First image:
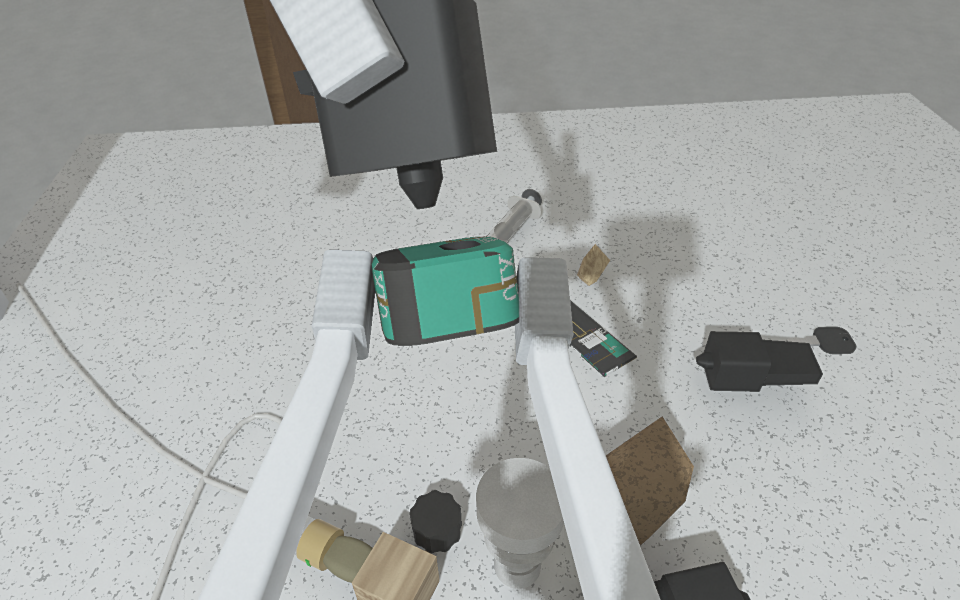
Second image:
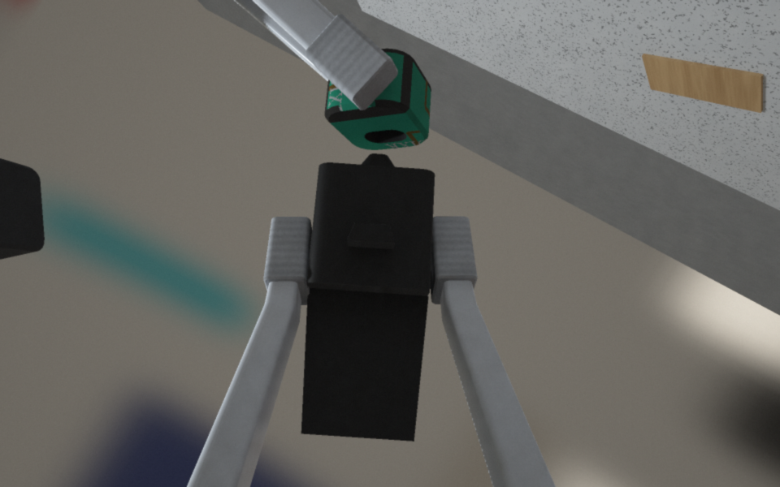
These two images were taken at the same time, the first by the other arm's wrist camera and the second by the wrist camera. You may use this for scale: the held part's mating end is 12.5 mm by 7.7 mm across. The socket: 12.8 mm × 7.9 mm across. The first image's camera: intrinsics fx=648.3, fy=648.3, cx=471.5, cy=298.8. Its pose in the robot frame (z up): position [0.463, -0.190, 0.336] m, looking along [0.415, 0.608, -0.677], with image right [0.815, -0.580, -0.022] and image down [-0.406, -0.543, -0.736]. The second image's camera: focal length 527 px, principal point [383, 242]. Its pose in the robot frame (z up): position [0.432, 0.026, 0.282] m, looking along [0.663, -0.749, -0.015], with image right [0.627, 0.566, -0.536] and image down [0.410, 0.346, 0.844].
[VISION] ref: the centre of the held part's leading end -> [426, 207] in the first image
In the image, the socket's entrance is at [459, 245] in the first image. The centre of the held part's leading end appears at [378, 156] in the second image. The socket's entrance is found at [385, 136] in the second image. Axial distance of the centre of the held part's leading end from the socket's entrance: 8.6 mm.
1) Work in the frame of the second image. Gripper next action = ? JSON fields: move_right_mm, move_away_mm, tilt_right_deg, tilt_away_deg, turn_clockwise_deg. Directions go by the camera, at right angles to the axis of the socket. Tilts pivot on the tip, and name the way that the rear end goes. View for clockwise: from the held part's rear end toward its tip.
{"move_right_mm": 1.4, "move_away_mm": 5.6, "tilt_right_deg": 0, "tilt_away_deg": 1, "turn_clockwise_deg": -24}

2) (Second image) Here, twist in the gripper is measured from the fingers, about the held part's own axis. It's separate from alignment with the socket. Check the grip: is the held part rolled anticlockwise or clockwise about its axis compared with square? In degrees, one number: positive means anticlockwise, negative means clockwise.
0
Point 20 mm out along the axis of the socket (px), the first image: [446, 147]
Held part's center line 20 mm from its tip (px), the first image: [409, 107]
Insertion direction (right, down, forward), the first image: [0.13, 0.97, 0.22]
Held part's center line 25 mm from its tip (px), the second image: [372, 243]
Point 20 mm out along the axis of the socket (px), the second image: [380, 201]
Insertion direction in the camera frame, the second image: [0.07, -0.97, 0.23]
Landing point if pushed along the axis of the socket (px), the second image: [381, 127]
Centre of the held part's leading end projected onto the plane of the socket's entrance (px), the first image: [432, 248]
